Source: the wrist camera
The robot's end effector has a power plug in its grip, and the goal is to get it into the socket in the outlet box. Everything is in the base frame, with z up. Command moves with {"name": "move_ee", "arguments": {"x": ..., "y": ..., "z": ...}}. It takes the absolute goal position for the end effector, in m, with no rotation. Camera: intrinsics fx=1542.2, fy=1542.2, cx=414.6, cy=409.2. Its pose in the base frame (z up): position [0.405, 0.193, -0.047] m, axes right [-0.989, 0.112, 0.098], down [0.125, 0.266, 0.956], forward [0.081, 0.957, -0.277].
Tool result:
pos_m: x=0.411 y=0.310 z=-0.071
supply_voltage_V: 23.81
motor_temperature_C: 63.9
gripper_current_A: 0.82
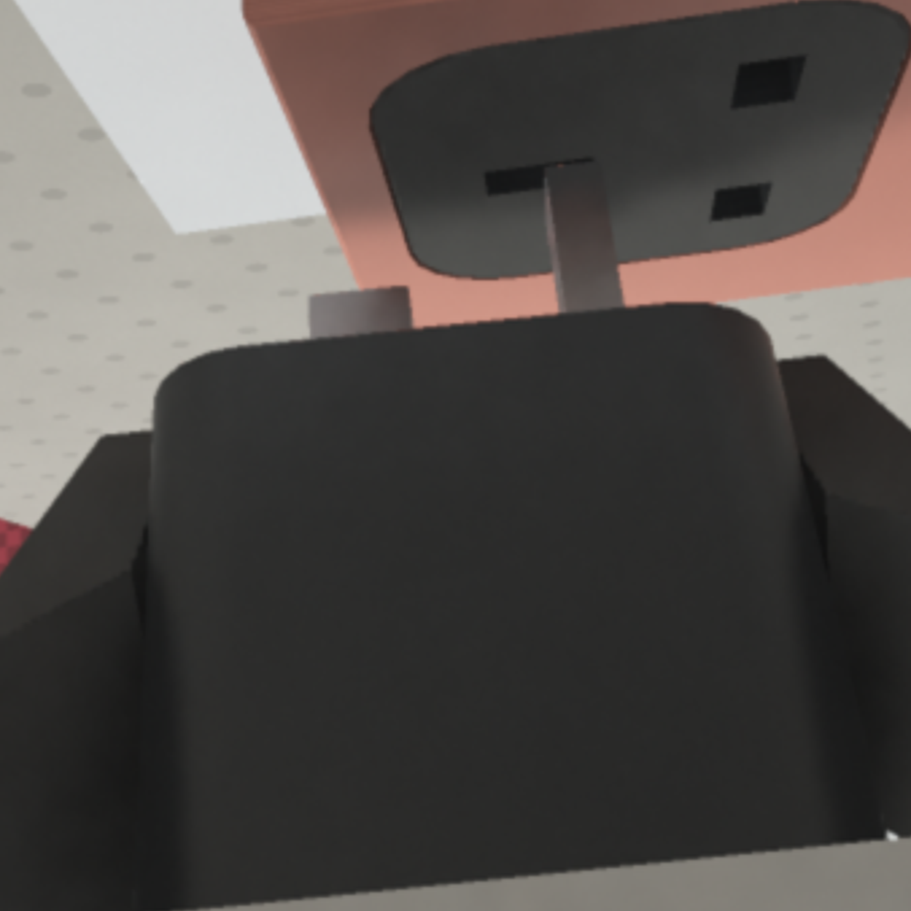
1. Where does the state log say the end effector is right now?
x=0.411 y=0.310 z=-0.071
